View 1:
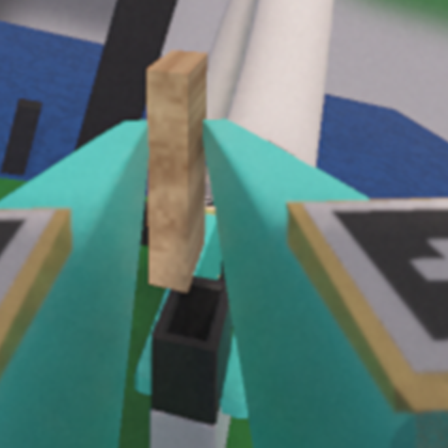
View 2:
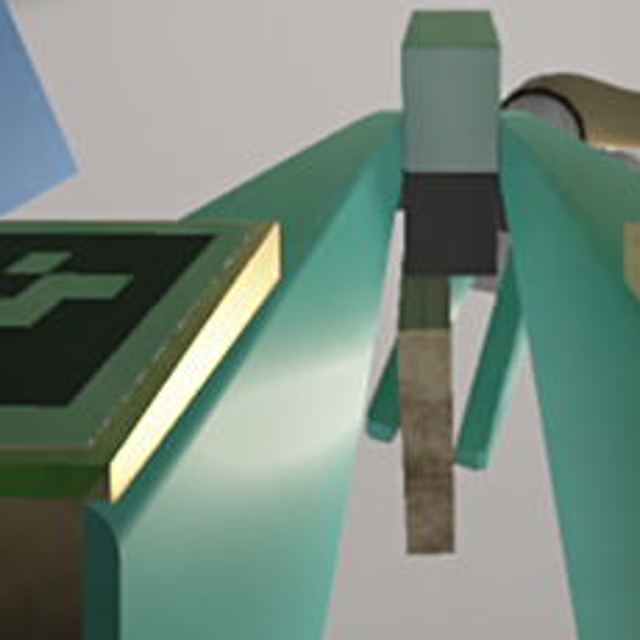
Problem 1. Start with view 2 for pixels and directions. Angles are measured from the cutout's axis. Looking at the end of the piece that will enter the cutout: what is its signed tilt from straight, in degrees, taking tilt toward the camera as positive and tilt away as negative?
6°
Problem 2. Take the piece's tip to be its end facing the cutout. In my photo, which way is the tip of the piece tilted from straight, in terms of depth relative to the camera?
Toward the camera
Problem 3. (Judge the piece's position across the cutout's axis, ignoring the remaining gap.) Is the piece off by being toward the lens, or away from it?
Toward the lens, 2.1 mm.
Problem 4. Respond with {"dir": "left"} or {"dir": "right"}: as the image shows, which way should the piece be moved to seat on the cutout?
{"dir": "right"}
